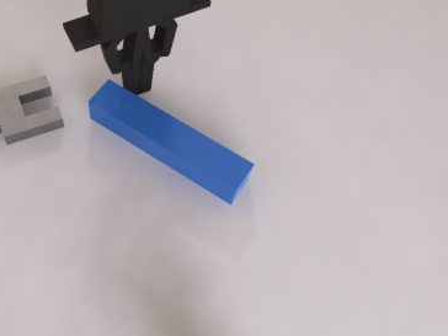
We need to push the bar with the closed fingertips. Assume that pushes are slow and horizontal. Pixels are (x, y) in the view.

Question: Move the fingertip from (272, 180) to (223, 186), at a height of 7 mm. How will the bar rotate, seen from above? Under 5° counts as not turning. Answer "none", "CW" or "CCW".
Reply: CW
